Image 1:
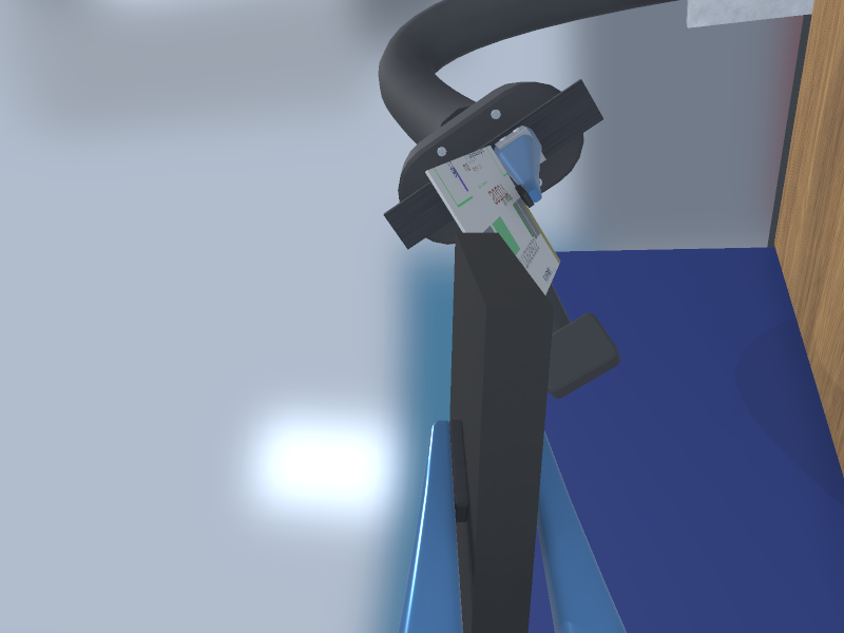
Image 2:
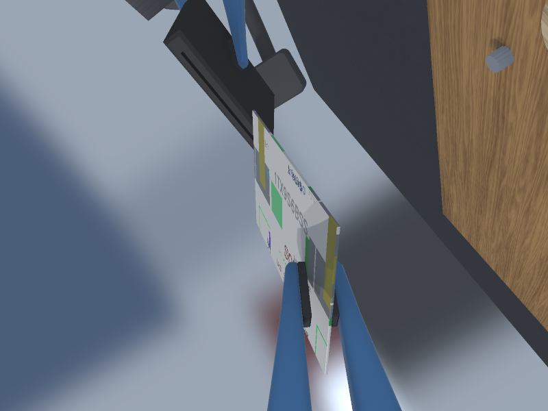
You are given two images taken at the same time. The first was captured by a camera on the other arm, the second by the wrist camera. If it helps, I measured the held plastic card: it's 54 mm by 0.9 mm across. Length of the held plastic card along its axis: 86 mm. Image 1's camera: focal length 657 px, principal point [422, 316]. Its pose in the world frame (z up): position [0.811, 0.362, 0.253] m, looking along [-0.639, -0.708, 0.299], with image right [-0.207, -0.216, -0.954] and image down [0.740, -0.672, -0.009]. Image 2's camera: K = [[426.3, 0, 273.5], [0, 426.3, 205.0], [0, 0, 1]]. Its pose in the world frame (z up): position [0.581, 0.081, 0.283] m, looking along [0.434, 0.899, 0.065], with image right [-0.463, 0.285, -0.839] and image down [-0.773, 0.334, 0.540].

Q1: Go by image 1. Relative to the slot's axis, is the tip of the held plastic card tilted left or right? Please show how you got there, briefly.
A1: Tip at [477, 254]
50 mm back along its center line: [509, 221]
If it were straight, that would be at [461, 222]
The difference has a component of 44.9 px right
At about 2.87 px/mm, that's 44.9 / 2.87 = 15.6 mm
Its tail end leans asin(15.6 / 50) = 18° that way, so its tip points left
Answer: left

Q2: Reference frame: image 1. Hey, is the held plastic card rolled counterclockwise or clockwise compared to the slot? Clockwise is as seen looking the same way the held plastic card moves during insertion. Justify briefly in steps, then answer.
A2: Across its tip, its midline runs from [428, 175] to [525, 330]
Matched to the slot, that would run from [481, 160] to [474, 338]
So it's rolled about 35° clockwise
Answer: clockwise

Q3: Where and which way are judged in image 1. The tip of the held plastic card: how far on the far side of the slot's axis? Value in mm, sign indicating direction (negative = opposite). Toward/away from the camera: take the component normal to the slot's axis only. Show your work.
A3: Tip at [477, 254], slot at [468, 374]
Gap along the axis ≈ 32.9 mm
Pushed straight in, it lands at [493, 284]
Its miss has a component of 77.0 px toward the camera
Scale that way ≈ 3.93 px/mm
Offset = 77.0 / 3.93 = 19.6 mm
Answer: -19.6

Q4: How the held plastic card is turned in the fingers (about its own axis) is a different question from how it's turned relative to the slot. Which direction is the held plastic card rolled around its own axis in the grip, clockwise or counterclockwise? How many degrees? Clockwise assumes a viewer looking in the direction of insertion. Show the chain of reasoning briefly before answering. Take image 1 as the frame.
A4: Across its tip, its midline runs from [428, 175] to [525, 330]
Square in the fingers, that would run from [427, 176] to [526, 329]
So it's rolled about 1° counterclockwise
Answer: 1° counterclockwise
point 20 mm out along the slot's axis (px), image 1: [461, 346]
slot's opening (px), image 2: [221, 100]
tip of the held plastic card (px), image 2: [255, 170]
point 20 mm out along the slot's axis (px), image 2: [216, 122]
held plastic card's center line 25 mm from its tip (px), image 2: [270, 198]
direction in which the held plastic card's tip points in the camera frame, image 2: [-0.27, -0.50, 0.82]
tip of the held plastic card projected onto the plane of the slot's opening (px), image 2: [258, 130]

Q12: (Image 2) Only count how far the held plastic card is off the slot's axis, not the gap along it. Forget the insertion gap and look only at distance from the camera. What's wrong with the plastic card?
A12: Too far from the camera.

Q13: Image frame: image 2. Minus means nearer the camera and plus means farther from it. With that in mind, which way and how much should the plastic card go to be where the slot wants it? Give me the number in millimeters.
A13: -12.9 mm
